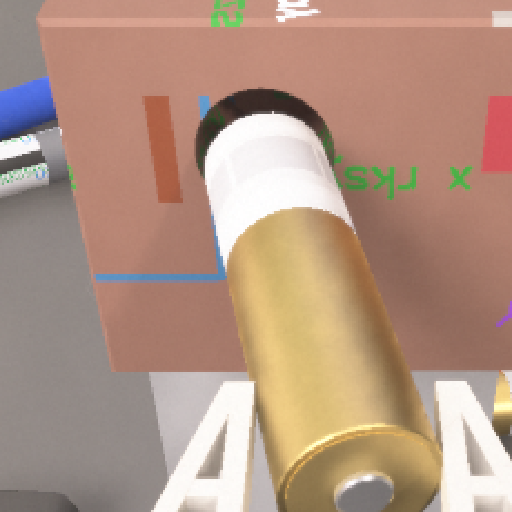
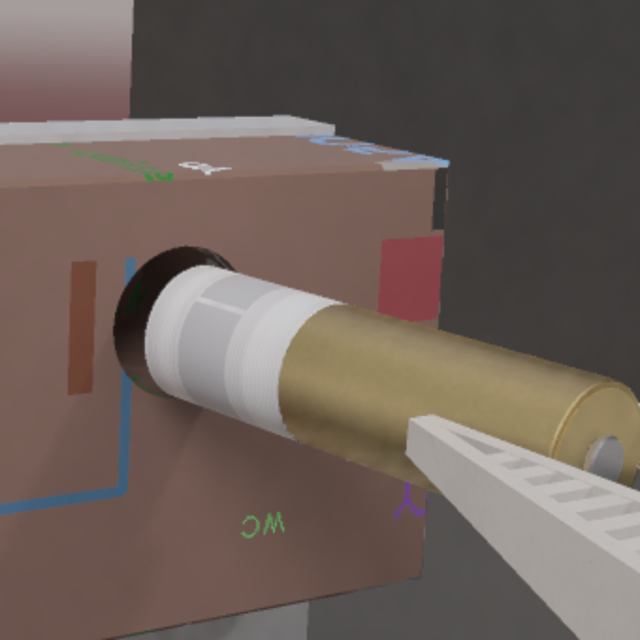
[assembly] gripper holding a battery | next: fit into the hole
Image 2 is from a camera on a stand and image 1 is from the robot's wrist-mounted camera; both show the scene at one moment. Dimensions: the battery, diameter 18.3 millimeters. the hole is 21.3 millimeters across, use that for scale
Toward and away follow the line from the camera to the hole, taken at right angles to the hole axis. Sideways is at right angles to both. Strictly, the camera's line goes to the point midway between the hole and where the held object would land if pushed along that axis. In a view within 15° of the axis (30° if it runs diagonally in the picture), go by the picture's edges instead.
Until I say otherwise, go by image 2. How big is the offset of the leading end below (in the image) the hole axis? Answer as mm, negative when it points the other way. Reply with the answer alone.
0.4
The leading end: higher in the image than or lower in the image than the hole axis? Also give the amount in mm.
0.4 mm lower
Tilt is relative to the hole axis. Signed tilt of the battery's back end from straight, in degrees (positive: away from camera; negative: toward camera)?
+11°
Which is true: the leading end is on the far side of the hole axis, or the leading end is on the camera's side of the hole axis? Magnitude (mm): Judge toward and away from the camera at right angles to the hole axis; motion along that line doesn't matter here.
0.4 mm to the far side
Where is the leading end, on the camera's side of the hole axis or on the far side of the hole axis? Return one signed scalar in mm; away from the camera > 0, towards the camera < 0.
0.4
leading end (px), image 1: [265, 167]
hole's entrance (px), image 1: [264, 154]
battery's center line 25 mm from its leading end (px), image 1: [294, 265]
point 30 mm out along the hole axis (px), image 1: [252, 270]
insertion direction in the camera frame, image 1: [-0.01, -0.68, 0.73]
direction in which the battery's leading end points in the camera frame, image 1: [-0.22, -0.68, 0.70]
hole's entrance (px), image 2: [182, 322]
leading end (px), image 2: [194, 331]
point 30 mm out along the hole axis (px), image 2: [304, 376]
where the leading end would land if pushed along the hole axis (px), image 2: [183, 326]
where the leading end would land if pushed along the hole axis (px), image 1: [266, 157]
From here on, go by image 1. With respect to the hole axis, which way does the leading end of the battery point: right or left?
left
